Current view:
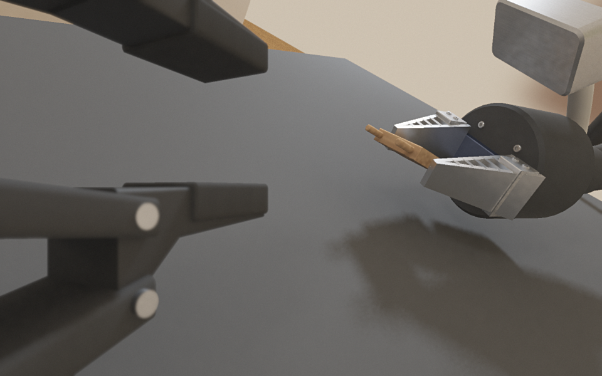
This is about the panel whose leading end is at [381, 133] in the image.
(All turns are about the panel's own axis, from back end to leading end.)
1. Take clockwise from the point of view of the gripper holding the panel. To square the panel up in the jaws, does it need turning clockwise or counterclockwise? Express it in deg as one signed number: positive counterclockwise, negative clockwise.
13

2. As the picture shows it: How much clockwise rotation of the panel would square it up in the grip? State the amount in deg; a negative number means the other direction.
13

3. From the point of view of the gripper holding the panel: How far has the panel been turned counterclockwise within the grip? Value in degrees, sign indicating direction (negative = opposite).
-13

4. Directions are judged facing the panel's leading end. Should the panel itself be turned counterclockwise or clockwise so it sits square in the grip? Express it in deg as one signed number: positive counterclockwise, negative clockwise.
-13
